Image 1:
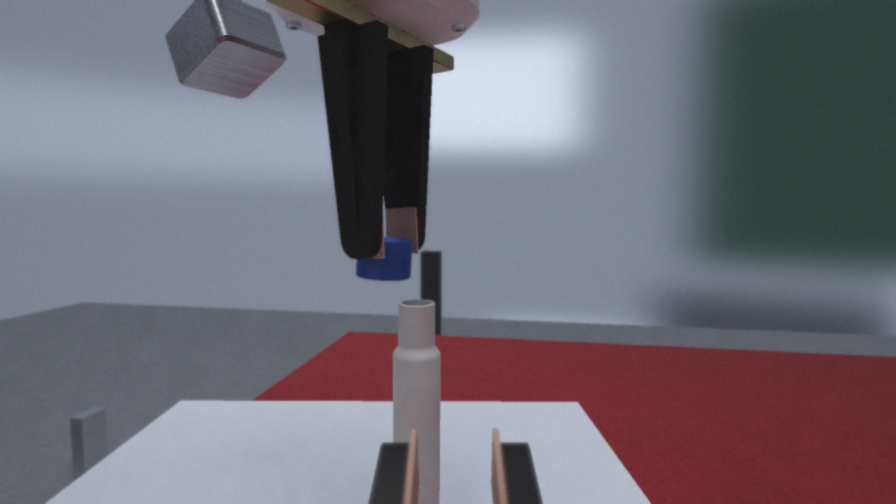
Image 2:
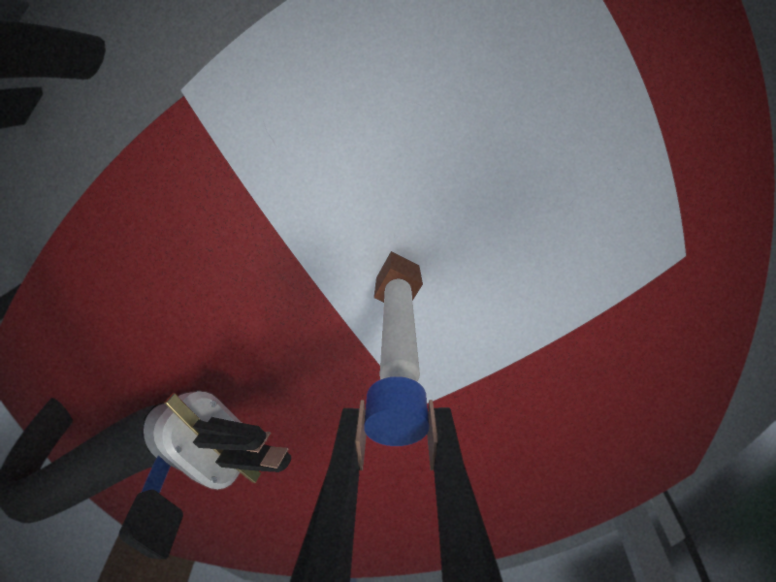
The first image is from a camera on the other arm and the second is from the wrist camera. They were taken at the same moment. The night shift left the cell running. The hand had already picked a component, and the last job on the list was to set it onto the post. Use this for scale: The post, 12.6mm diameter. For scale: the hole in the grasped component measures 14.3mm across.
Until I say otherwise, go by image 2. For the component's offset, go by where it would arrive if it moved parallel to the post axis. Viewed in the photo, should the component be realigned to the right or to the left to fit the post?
Right

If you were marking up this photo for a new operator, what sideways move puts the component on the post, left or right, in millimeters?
Right, 1 mm

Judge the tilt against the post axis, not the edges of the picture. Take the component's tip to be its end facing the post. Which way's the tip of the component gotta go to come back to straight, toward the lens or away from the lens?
Away

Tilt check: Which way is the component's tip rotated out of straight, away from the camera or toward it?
The tip is rotated 4° toward the camera.

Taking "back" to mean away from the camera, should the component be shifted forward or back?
back

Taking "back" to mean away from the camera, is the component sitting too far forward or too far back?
too far forward
